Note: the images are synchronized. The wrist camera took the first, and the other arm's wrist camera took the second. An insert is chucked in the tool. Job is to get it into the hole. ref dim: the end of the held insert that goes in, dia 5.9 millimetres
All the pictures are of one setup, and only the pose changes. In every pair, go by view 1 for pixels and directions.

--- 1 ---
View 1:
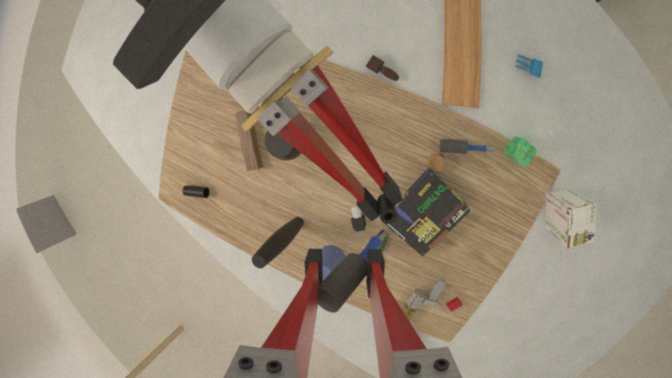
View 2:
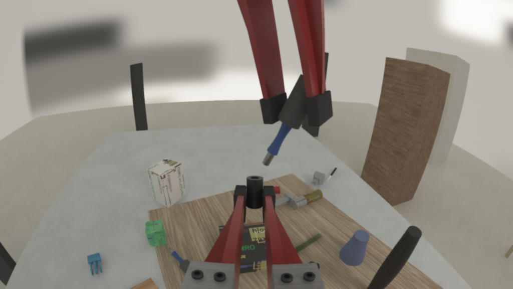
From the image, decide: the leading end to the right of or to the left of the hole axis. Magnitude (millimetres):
Left, 6.5 mm
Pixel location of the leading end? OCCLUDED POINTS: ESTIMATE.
(383, 232)
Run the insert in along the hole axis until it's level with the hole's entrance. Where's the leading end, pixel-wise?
(381, 224)

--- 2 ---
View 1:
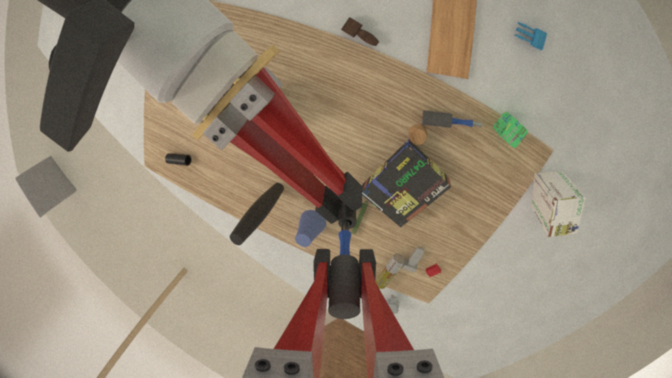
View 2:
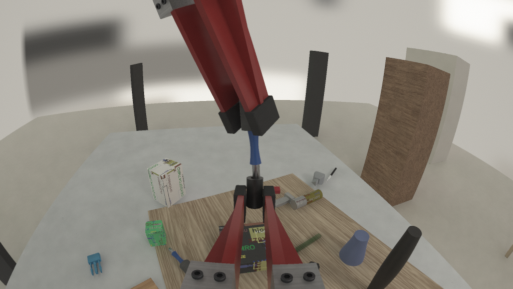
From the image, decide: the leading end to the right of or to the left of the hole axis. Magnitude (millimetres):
Left, 1.7 mm
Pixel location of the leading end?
(345, 223)
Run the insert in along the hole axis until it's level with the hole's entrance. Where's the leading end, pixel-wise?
(345, 222)
